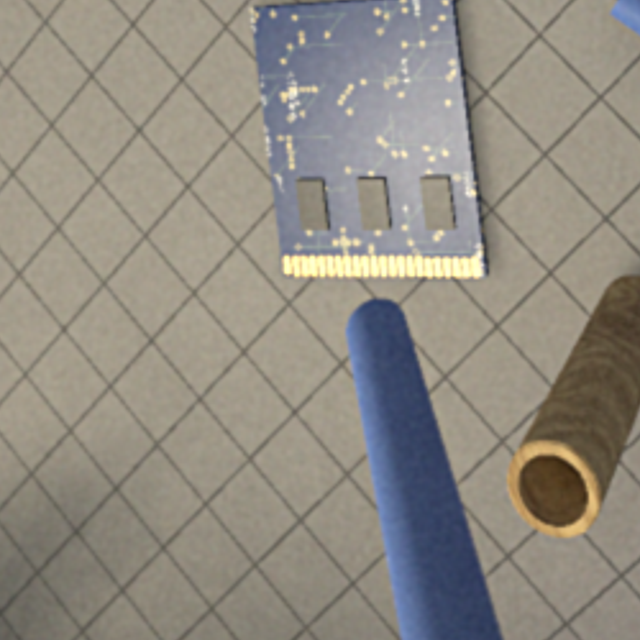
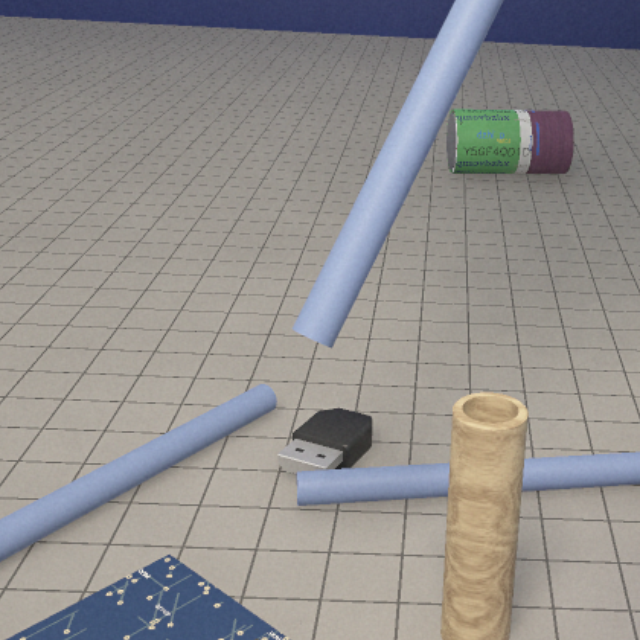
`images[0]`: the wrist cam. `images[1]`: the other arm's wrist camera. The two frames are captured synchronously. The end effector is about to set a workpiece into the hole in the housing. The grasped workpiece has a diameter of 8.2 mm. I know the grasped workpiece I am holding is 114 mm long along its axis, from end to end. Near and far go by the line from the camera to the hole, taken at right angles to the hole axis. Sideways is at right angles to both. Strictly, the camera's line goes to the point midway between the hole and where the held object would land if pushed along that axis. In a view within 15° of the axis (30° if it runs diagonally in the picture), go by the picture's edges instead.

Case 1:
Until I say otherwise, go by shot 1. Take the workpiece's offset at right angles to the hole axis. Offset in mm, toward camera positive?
10.5 mm
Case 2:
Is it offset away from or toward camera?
Toward
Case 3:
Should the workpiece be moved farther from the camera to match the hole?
Yes
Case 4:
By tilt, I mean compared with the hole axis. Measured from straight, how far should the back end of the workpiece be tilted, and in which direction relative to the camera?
21°, away from the camera
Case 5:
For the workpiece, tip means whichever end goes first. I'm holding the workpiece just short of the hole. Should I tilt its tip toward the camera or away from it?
Toward the camera.
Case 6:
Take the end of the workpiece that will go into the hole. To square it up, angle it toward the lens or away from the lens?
Toward the lens
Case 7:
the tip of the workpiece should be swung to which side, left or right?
right
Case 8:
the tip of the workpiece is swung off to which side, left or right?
left
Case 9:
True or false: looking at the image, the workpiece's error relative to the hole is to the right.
False
